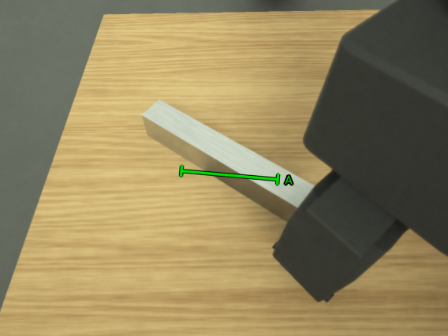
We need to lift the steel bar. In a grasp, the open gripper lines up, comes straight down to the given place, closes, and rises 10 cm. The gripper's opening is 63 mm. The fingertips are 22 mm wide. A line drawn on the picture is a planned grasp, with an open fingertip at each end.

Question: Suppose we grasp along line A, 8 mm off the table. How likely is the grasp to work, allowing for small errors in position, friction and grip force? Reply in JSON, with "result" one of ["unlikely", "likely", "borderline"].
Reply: {"result": "unlikely"}
